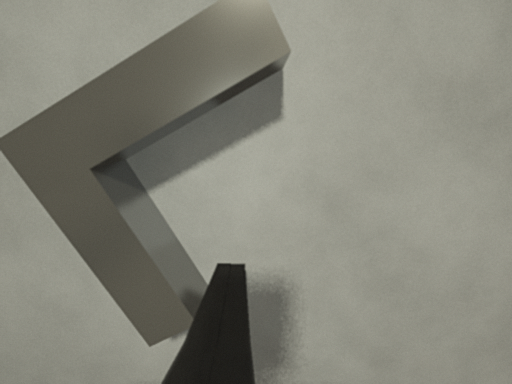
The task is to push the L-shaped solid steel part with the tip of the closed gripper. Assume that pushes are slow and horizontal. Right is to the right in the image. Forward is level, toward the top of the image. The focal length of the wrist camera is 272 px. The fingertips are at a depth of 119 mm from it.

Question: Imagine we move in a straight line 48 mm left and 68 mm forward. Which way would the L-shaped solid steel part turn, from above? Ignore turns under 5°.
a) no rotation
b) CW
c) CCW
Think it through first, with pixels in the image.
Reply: The push goes from (231, 271) to (101, 110).
In the image, it goes mostly up.
The center of mass is at (145, 167).
The push's line passes through the center of mass.
Pushing up, through the center of mass, slides it with almost no turn.
Answer: a
